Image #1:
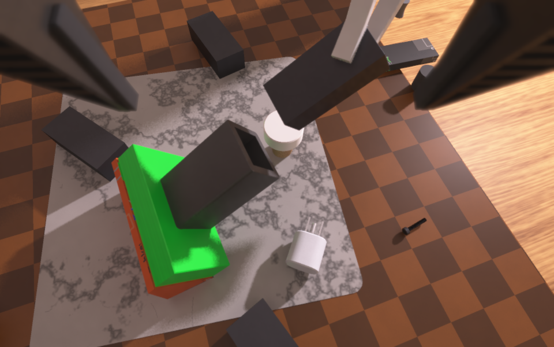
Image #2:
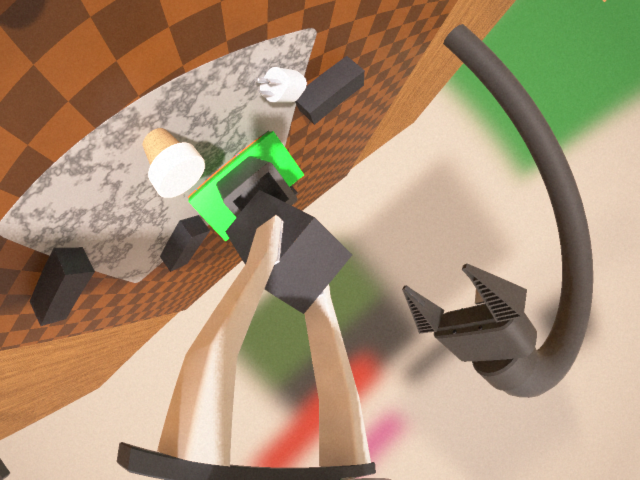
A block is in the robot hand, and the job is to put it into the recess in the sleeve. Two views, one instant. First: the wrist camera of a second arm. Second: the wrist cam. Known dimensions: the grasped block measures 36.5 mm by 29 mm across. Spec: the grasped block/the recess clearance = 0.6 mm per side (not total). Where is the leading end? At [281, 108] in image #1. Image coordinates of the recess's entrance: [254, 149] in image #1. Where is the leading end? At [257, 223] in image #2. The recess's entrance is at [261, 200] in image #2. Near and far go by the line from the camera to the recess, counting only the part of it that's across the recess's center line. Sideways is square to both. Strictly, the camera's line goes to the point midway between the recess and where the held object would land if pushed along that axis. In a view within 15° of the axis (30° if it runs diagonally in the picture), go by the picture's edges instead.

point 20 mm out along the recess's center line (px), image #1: [273, 134]
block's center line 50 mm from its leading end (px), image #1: [335, 69]
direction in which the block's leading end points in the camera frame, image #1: [-0.78, 0.50, 0.37]
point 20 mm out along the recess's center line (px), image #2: [267, 205]
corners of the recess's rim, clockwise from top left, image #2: [232, 201], [268, 171], [289, 199], [255, 227]
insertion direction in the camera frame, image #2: [-0.41, -0.37, 0.83]
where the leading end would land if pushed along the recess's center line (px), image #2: [247, 210]
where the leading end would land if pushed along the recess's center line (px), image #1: [248, 136]
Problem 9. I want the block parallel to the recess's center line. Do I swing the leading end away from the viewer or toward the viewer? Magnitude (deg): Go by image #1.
toward, 2°
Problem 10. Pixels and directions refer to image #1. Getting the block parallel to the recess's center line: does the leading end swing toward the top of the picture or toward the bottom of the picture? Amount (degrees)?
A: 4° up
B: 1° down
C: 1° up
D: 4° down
D
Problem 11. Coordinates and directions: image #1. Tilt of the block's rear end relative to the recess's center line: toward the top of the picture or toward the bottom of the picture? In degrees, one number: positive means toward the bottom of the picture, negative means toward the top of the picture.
4
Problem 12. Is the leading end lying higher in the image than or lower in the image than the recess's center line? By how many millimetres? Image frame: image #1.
higher, 11.2 mm
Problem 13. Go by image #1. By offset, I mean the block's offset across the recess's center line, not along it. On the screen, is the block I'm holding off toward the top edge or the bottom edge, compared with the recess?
top
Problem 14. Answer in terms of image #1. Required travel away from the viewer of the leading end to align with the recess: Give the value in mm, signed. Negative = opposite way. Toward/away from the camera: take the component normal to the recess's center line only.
-8.5
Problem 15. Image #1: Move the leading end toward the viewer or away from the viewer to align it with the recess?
toward
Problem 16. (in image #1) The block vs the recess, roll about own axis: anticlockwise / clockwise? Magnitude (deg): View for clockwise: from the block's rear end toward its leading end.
anticlockwise, 9°
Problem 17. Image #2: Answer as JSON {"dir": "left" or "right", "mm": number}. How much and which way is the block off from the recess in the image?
{"dir": "left", "mm": 12.3}
